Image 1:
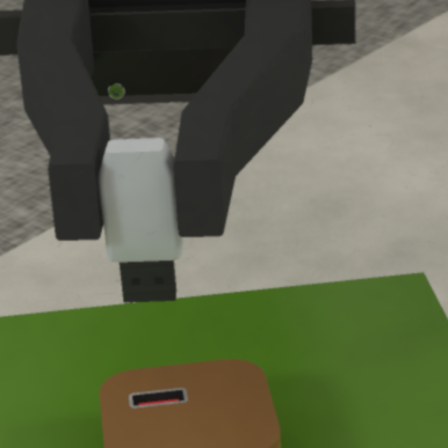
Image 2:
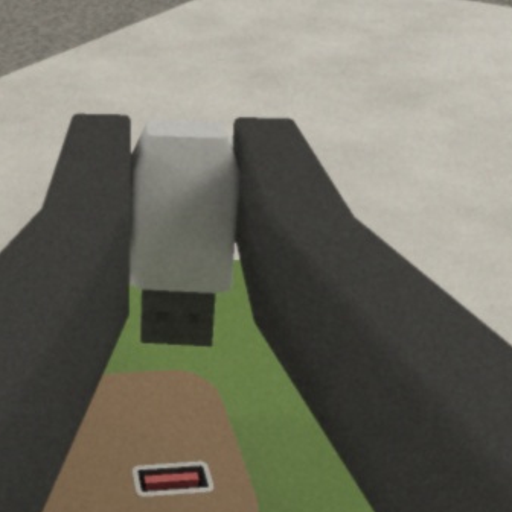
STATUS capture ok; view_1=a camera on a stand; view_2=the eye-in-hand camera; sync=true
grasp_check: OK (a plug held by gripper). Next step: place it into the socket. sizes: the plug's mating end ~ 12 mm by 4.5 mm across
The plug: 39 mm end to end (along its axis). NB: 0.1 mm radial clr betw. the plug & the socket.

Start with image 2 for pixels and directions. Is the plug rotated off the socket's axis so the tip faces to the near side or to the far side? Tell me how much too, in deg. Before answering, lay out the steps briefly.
If it were straight, the plug would be seen about 50° from end-on
It's seen about 52° from end-on
Its upper end leans 52 - 50 = 2° to the far side, so its tip points to the near side
So: 2° to the near side
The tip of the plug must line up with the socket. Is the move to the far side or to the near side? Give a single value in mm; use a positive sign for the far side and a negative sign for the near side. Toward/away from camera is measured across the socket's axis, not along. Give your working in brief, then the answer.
Image 2: tip at [175, 337], socket at [172, 478]
Image 1: tip at [150, 297], socket at [158, 398]
Let g be the gap along the axis, d the offset away from image 2's camera, and s the offset to the right in image 2
s ≈ -0.5 mm
In image 2 it looks 21.1 mm out along the axis: 0.67 g + 0.74 d = 21.1
In image 1 it looks 23.0 mm out along the axis: 0.83 g - 0.54 d + 0.11 s = 23.0
Solving: g = 29.2 mm, d = 2.1 mm
So: -2.1
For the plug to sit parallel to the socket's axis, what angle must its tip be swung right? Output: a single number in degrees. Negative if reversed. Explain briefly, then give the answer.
Tip at [175, 337]
30 mm back along its center line: [183, 178]
If it were straight, that would be at [181, 181]
The difference has a component of 1.5 px right
At about 6.38 px/mm, that's 1.5 / 6.38 = 0.2 mm
Its upper end leans asin(0.2 / 30) = 0° that way
So: 0
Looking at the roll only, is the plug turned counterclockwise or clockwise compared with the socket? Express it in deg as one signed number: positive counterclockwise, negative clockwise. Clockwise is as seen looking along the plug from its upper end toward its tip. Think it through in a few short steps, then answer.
Across its tip, its midline runs from [140, 335] to [211, 339]
Matched to the socket, that would run from [140, 338] to [210, 335]
So it's rolled about 9° clockwise
So: -9
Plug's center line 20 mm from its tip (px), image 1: [142, 220]
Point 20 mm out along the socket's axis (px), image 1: [152, 326]
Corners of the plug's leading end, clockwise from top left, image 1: [125, 292], [177, 291], [175, 301], [123, 303]
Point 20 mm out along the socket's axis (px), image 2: [176, 389]
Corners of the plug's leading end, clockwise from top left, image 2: [140, 326], [209, 330], [212, 348], [140, 343]
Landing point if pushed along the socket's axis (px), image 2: [170, 467]
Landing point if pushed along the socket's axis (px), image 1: [158, 403]
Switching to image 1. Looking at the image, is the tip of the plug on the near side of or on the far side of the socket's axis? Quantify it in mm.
2.3 mm to the near side
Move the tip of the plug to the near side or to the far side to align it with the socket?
Far side
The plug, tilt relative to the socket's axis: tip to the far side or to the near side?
Far side
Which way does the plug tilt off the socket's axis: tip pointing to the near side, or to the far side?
Far side
